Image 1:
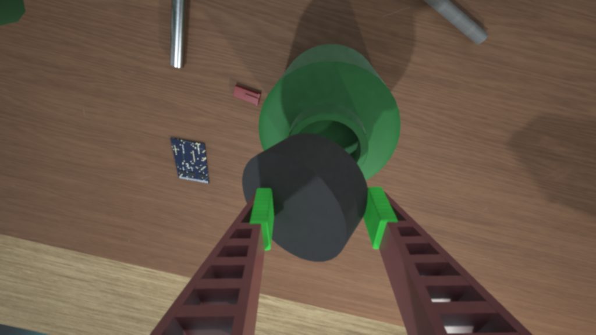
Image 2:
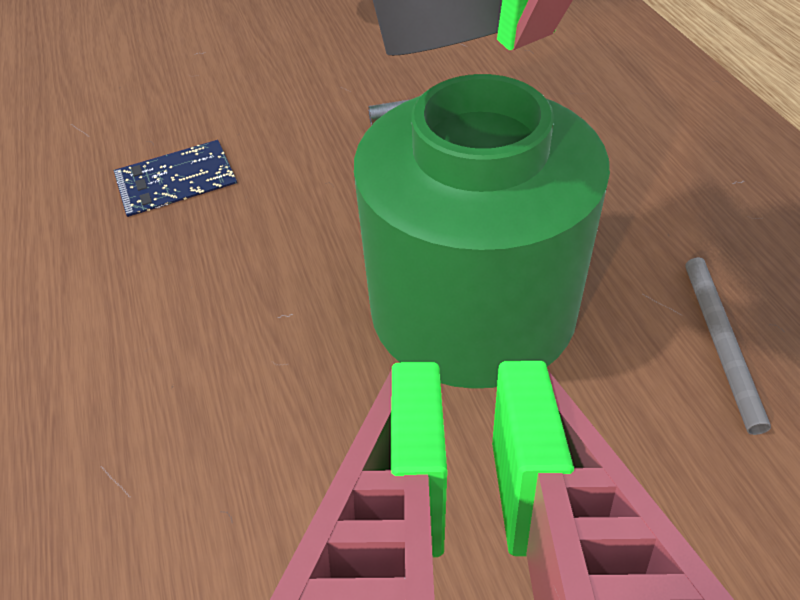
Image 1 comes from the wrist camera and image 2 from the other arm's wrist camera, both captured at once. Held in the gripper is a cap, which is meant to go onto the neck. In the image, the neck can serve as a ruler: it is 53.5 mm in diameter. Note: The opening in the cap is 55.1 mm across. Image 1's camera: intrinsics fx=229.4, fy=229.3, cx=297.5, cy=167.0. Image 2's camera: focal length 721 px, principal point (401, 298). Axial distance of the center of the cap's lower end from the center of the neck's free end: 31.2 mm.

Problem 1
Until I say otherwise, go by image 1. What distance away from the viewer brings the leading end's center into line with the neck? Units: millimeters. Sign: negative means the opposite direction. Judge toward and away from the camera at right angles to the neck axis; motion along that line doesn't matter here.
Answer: -3.1
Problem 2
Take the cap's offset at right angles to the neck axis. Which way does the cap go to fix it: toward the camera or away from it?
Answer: Toward the camera, 3.1 mm.
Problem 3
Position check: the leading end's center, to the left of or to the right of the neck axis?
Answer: Left
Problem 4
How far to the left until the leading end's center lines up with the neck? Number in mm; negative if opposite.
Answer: -5.1
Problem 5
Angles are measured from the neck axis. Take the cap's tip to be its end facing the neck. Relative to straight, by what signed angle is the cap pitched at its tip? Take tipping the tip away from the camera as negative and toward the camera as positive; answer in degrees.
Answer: -3°
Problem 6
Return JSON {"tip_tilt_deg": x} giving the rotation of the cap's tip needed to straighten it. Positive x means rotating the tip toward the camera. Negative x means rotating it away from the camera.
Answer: {"tip_tilt_deg": 3}
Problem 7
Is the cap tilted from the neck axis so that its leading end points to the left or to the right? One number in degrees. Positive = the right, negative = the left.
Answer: 28
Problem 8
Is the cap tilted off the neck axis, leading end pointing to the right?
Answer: Yes
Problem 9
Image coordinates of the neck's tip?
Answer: (326, 151)
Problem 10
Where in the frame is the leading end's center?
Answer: (315, 184)
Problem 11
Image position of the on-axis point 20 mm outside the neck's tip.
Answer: (325, 169)
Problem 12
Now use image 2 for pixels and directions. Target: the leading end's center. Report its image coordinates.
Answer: (469, 31)
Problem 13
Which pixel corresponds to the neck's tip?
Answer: (482, 112)
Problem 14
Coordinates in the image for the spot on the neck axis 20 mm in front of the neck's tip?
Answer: (484, 64)
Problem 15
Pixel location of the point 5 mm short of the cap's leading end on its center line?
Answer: (466, 16)
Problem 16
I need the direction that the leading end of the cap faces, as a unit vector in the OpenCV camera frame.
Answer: [0.25, 0.88, 0.40]
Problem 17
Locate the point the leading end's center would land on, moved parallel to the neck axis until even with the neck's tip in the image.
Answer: (467, 108)
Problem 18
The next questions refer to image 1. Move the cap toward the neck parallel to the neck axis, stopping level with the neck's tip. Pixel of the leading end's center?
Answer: (317, 155)
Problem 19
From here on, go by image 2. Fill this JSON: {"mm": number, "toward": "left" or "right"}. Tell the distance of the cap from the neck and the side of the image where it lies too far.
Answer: {"mm": 5.5, "toward": "left"}
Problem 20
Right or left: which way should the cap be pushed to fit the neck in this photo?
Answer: It should be pushed to the right.
